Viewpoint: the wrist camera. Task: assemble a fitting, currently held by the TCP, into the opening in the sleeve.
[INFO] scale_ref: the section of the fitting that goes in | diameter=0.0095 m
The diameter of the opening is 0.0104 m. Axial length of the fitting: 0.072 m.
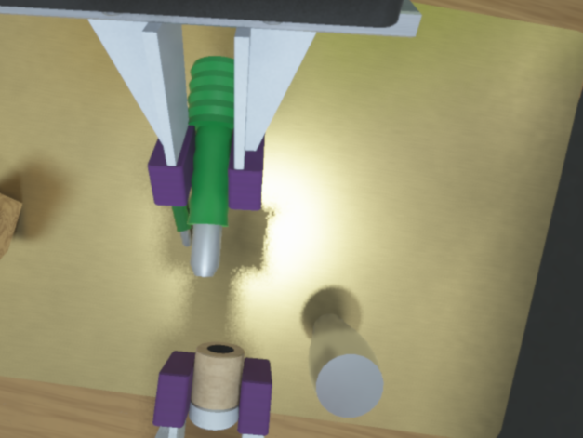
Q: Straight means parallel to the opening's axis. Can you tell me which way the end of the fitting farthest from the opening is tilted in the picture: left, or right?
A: Left
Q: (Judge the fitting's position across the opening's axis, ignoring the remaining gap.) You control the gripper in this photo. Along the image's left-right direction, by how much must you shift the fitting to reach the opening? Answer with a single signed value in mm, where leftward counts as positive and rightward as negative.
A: -8.5 mm
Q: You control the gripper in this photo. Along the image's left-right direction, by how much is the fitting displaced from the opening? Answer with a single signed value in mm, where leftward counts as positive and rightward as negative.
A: +8.5 mm
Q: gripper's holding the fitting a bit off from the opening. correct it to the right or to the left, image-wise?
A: to the right
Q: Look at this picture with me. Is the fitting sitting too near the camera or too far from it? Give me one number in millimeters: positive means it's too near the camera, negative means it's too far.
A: +26.9 mm
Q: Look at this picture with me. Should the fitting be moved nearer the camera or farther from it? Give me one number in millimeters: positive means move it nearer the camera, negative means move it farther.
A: -26.9 mm
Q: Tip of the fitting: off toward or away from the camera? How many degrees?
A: Toward, 4°
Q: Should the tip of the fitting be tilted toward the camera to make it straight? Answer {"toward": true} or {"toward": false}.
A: {"toward": false}
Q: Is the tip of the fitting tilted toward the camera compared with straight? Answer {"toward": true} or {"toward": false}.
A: {"toward": true}
